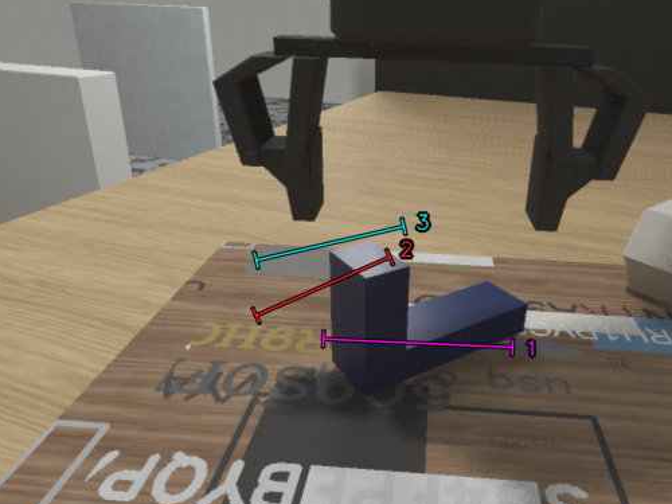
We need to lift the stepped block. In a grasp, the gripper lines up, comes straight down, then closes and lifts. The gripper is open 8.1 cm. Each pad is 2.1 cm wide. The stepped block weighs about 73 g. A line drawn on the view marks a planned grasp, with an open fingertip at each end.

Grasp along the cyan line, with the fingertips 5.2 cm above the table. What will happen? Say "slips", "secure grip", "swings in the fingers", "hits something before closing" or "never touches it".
never touches it
